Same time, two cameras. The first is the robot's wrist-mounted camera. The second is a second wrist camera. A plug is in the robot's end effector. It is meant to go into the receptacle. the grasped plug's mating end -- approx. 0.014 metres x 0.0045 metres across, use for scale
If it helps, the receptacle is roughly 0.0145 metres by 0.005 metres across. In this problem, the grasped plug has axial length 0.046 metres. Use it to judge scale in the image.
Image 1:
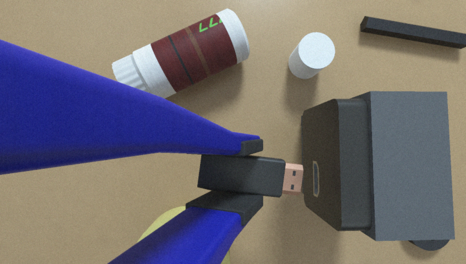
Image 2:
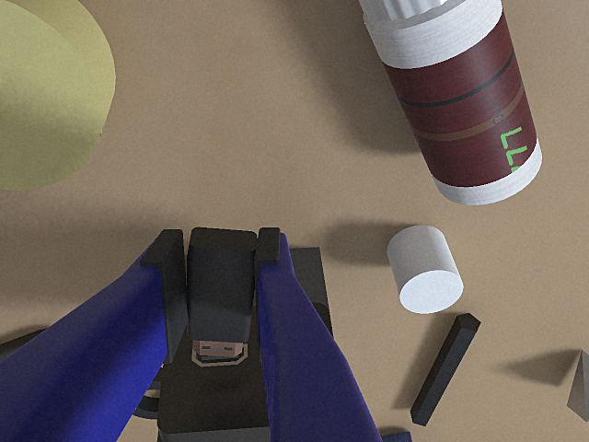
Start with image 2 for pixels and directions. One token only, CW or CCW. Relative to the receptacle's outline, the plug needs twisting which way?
CCW

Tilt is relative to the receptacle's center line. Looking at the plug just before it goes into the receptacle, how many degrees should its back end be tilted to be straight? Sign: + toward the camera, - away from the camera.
-4.8°

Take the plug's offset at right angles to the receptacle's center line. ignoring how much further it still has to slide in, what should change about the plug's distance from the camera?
make it farther

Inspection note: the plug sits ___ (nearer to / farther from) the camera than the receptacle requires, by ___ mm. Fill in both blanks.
Nearer to, 4.7 mm

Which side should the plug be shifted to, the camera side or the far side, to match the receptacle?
The far side, 4.7 mm.

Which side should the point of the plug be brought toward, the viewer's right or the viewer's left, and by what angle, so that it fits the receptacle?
The viewer's right, 6.7°
